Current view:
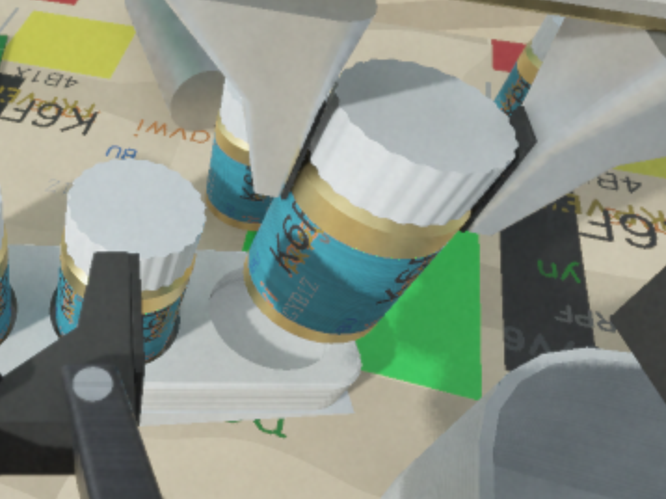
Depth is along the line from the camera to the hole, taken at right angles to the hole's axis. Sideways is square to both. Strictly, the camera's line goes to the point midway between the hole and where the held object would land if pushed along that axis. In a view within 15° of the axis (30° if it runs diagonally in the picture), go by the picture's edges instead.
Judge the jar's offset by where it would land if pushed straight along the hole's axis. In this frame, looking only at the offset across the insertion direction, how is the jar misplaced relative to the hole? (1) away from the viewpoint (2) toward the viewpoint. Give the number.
2
